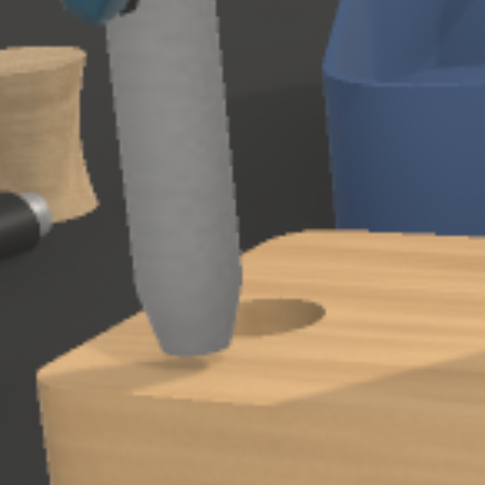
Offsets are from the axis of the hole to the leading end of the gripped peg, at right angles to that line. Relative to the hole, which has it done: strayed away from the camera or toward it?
toward
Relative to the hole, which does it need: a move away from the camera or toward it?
away
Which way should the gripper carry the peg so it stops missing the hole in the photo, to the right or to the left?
It should carry it to the right.
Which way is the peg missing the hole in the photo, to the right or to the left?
It's missing it to the left.
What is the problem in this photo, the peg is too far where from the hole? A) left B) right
A
